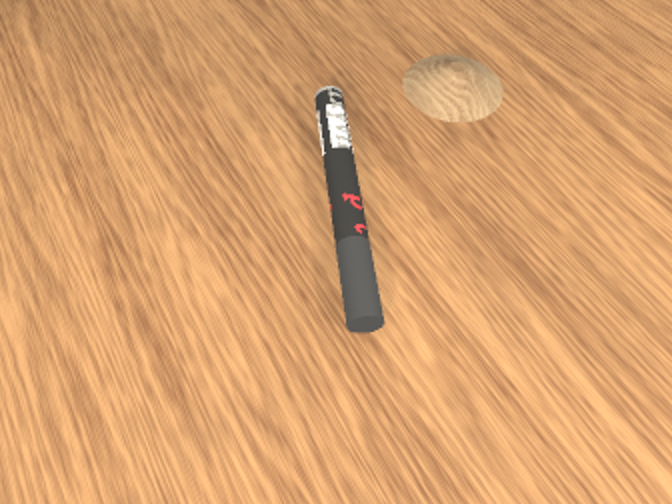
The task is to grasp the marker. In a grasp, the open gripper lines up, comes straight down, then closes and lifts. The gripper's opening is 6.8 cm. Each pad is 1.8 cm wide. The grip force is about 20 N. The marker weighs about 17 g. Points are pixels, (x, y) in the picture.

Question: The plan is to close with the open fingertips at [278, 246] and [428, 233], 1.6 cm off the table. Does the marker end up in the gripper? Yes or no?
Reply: No
